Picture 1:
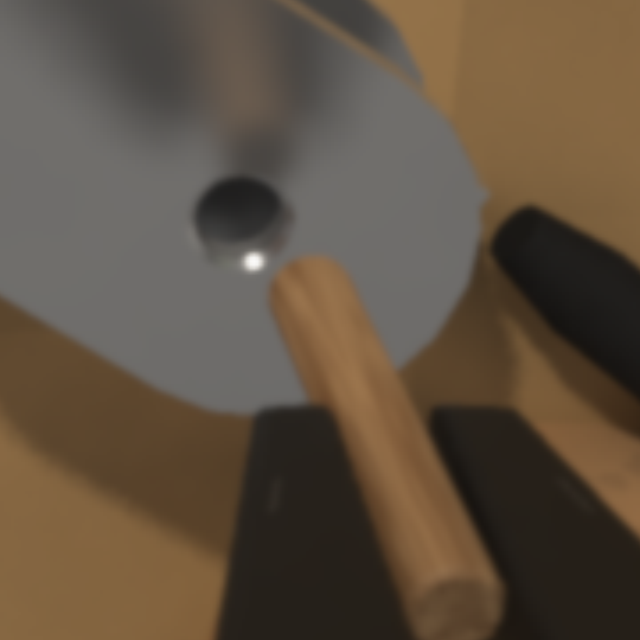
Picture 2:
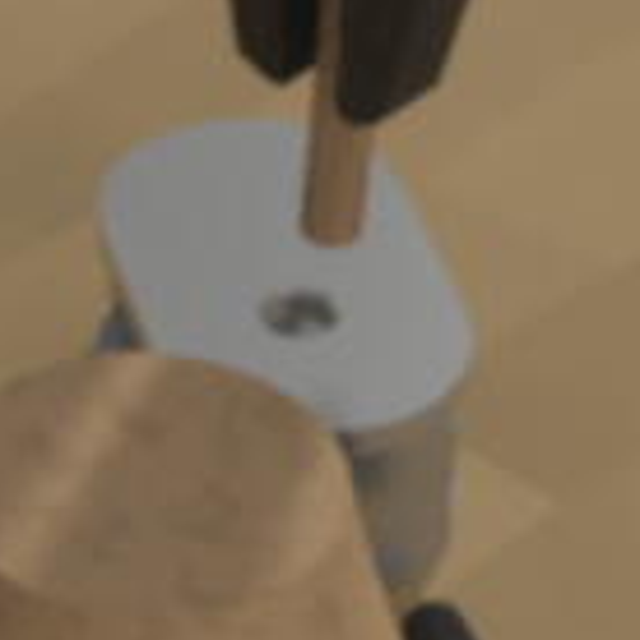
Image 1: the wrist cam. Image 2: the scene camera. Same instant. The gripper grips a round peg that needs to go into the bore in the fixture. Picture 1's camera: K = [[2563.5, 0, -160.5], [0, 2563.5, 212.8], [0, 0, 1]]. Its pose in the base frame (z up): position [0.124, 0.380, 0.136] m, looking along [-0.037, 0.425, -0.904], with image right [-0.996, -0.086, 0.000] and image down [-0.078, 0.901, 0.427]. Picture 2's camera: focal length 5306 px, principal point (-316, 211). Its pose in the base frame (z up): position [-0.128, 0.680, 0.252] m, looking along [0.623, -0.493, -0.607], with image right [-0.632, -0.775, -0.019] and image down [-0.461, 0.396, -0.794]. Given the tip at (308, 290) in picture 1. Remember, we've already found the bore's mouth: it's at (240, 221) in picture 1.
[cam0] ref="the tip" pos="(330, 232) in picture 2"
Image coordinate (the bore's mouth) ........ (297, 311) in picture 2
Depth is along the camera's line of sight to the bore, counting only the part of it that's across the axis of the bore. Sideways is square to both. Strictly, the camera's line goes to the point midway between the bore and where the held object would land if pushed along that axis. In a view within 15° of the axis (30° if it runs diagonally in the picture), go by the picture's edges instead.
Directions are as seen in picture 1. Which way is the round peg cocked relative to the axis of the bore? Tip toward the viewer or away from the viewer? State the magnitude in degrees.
1 deg toward
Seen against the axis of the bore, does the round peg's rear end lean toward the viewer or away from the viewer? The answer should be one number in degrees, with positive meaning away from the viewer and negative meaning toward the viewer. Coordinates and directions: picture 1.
1
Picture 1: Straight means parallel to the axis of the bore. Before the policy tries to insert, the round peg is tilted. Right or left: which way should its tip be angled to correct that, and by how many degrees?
Right, 2 degrees
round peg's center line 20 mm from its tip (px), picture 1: (392, 473)
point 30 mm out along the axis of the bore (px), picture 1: (325, 479)
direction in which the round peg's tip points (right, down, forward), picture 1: [-0.05, -0.43, 0.90]
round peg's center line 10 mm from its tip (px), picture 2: (341, 129)
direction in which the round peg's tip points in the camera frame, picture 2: [-0.01, 0.77, 0.64]
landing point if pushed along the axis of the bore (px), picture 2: (323, 326)
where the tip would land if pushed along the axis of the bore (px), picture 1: (283, 221)
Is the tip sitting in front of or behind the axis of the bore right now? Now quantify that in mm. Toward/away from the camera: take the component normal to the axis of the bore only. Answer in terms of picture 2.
1.6 mm in front
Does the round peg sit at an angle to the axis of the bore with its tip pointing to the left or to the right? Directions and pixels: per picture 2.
left
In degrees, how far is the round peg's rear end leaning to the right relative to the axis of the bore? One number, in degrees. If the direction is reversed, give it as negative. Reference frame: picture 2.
2
